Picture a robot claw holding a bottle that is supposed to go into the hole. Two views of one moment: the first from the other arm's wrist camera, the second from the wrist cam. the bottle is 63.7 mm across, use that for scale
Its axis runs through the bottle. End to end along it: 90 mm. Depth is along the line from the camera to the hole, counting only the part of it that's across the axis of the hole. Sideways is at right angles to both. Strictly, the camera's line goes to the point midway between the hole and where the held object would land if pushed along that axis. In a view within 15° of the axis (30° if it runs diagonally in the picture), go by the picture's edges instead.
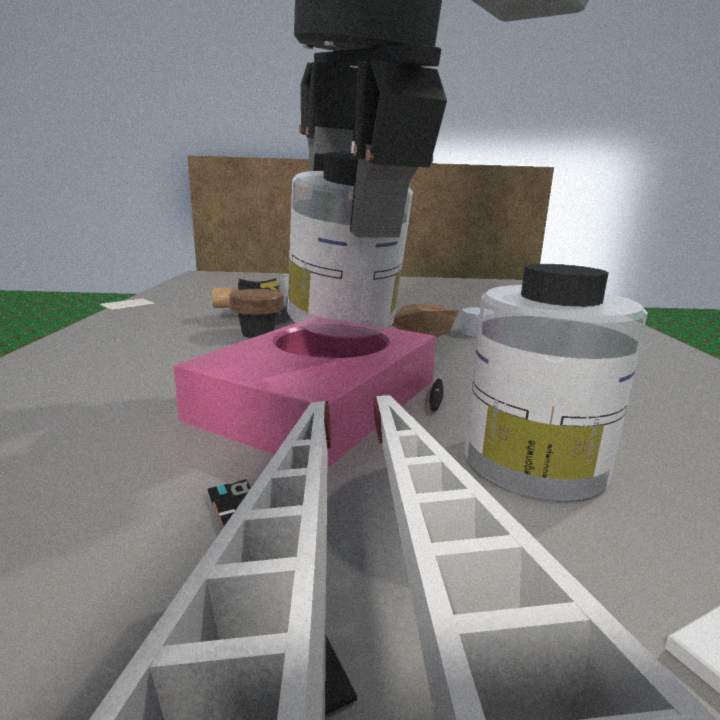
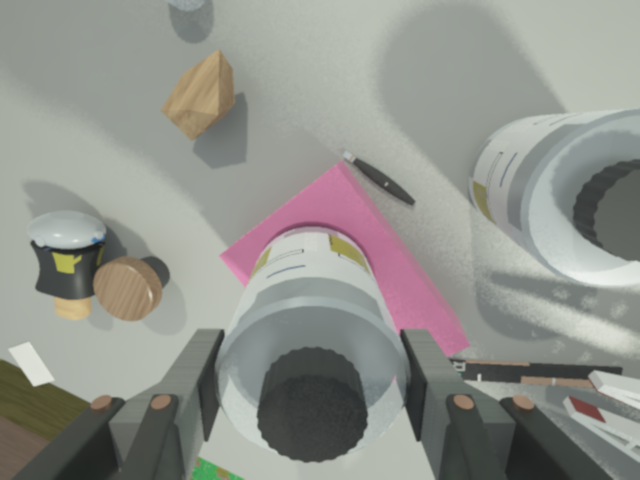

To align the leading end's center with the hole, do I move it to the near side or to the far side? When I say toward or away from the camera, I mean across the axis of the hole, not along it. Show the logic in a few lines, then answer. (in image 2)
Image 2: leading end at [312, 281], hole at [314, 279]
Image 1: leading end at [340, 316], hole at [331, 339]
Let g be the gap along the axis, d the offset away from image 2's camera, and s the offset to the right in image 2
s ≈ -0.7 mm
In image 2 it looks 1.8 mm out along the axis: 0.46 g + 0.89 d = 1.8
In image 1 it looks 14.1 mm out along the axis: 0.96 g + 0.01 d - 0.29 s = 14.1
Solving: g = 14.5 mm, d = -5.5 mm
Final answer: Far side
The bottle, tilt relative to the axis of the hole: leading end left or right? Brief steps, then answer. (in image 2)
Leading end at [312, 281]
50 mm back along its center line: [312, 336]
If it were straight, that would be at [289, 336]
The difference has a component of 21.4 px right
At about 2.51 px/mm, that's 21.4 / 2.51 = 8.5 mm
Its tail end leans asin(8.5 / 50) = 10° that way, so its leading end points left
Final answer: Left
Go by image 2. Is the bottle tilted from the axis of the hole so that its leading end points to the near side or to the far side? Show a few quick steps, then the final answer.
Leading end at [312, 281]
50 mm back along its center line: [312, 336]
If it were straight, that would be at [289, 336]
The difference has a component of 7.5 px to the near side
At about 2.08 px/mm, that's 7.5 / 2.08 = 3.6 mm
Its tail end leans asin(3.6 / 50) = 4° that way, so its leading end points to the far side
Final answer: Far side
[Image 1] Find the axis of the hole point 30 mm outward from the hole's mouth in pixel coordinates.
[331, 290]
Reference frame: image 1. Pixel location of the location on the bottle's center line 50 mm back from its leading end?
[348, 233]
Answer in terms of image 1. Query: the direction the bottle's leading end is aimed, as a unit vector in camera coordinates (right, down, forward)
[-0.11, 0.88, 0.47]
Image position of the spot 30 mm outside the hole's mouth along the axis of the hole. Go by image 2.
[304, 304]
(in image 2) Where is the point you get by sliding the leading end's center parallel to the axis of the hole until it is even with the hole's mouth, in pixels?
[316, 270]
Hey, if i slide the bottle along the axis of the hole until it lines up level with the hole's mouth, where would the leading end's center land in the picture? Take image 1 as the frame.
[340, 339]
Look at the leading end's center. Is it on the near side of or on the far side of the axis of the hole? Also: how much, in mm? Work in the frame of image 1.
Far side, 0.6 mm
